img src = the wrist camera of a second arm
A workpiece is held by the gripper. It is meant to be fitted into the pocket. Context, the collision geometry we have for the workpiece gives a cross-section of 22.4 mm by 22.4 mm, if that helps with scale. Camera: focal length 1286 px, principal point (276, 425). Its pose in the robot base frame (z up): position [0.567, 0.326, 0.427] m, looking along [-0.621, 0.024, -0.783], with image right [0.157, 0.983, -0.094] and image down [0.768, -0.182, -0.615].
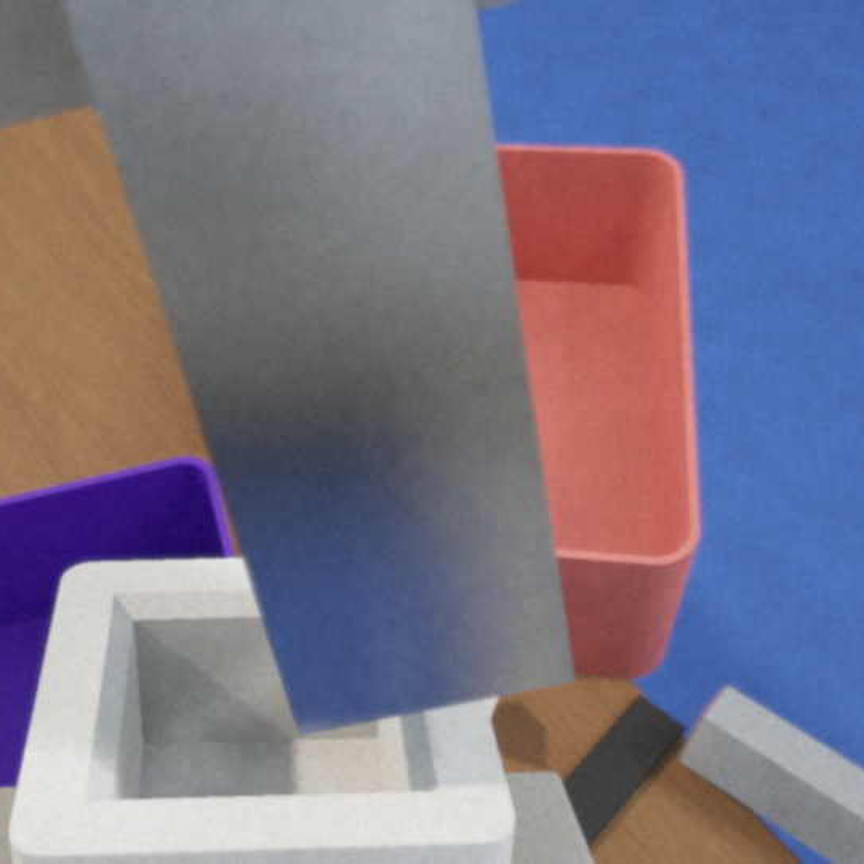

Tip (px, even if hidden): (418, 620)
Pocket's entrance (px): (259, 681)
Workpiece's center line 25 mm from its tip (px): (363, 383)
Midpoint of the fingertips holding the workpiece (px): (279, 24)
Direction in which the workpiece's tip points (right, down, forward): [0.23, 0.81, 0.54]
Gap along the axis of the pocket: 9.7 mm
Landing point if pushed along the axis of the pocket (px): (414, 706)
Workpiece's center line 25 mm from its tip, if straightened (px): (431, 361)
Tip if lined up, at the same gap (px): (257, 597)
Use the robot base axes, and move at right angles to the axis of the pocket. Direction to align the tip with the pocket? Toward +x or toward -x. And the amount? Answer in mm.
5.5 mm -x
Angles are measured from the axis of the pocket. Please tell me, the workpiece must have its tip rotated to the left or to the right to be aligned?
To the left.
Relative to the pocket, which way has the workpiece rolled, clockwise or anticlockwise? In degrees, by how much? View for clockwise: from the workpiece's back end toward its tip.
0 deg
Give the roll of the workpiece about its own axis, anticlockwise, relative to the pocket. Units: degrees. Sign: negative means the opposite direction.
0
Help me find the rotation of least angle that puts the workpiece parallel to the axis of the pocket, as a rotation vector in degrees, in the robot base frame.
[-12, -4, -5]
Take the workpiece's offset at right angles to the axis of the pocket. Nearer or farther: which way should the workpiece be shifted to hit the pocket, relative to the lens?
Farther
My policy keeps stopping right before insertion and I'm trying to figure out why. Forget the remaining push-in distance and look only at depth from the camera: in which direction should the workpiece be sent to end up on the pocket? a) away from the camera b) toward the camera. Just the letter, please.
a
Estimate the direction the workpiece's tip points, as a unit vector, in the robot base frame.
[0.33, 0.09, -0.94]
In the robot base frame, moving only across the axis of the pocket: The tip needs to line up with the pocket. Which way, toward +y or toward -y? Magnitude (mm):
13.5 mm -y
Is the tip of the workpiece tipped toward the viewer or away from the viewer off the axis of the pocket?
Away
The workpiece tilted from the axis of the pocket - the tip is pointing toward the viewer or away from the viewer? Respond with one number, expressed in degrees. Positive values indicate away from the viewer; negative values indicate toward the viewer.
6
